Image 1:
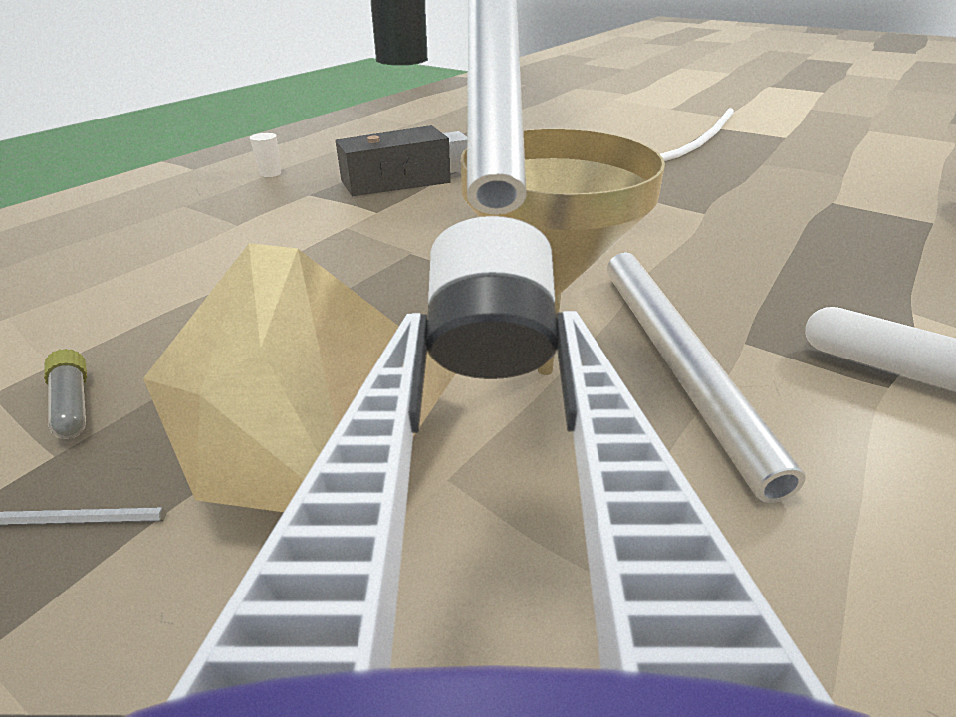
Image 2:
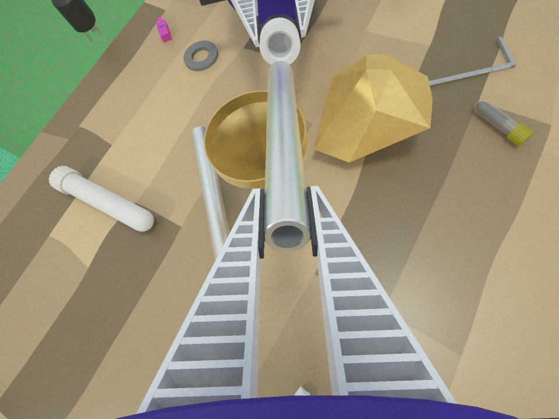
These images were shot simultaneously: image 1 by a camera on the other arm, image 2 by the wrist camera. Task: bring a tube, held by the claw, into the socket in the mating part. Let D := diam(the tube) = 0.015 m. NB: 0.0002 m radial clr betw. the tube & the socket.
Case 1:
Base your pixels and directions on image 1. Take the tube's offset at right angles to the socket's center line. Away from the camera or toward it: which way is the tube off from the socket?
away
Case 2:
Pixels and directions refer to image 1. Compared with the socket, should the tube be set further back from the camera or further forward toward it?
Further forward
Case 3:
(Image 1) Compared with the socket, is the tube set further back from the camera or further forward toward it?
Further back
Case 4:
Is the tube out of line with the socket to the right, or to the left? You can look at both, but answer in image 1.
right
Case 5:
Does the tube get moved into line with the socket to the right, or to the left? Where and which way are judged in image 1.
left
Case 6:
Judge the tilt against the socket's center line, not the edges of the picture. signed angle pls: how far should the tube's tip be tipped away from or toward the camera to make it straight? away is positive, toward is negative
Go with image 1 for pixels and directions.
-2°
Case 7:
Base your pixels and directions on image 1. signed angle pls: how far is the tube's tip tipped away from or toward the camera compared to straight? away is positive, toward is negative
+2°
